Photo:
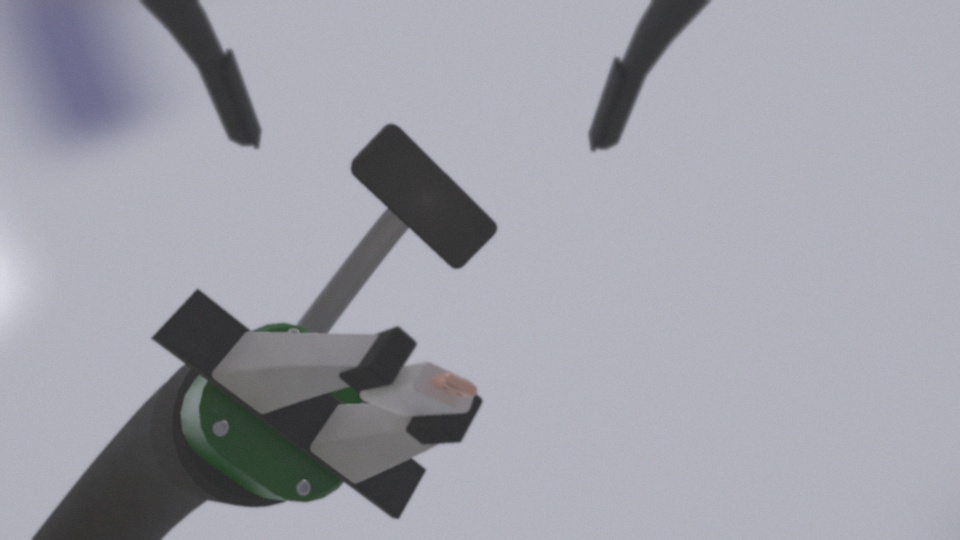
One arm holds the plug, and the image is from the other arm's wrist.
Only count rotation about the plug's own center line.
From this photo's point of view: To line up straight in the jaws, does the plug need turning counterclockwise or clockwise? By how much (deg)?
15 degrees clockwise
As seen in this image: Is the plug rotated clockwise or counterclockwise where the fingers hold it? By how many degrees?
15 degrees counterclockwise
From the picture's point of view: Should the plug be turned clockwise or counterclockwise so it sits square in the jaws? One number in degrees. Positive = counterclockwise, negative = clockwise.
-15
